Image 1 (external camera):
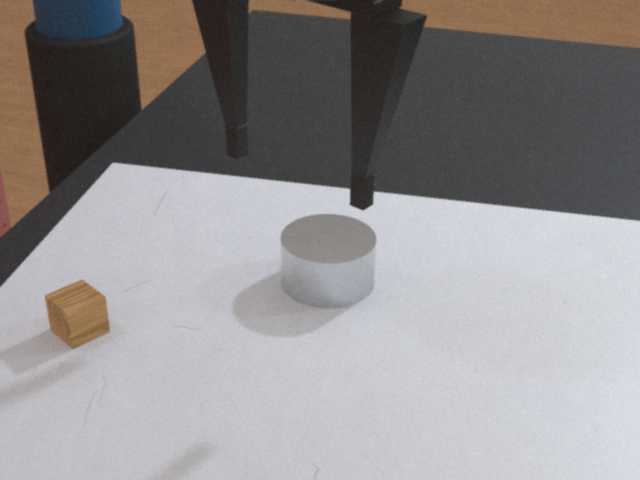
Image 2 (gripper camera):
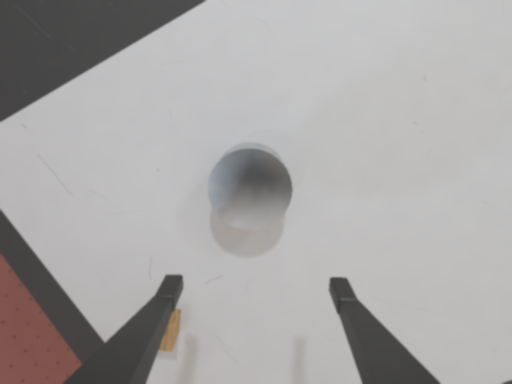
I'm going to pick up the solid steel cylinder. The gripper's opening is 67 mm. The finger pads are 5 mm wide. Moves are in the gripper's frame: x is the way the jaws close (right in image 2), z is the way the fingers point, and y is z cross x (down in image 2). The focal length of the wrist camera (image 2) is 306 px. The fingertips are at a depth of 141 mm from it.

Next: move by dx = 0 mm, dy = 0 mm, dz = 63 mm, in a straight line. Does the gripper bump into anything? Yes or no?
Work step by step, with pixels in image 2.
Path of the gripper's tip: (256, 282) to (256, 228)
Height above the table: 74 mm to 11 mm
Nothing is in the way.
Answer: No

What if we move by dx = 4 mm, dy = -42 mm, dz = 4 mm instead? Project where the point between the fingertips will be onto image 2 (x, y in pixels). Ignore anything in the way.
(267, 194)

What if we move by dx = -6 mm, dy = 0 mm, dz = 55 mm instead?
(247, 233)

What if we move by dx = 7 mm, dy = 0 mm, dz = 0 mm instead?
(271, 283)

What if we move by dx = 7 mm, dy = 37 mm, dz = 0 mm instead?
(269, 348)
